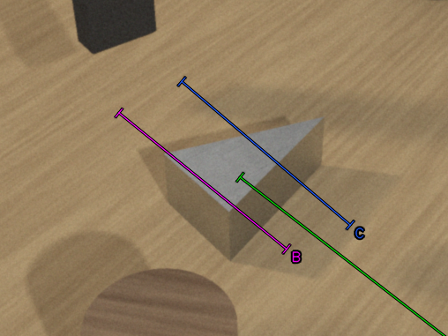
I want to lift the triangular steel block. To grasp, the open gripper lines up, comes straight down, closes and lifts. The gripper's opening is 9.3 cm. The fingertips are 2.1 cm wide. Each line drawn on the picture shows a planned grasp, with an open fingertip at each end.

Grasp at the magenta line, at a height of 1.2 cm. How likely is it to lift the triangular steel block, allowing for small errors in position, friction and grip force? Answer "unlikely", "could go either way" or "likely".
likely
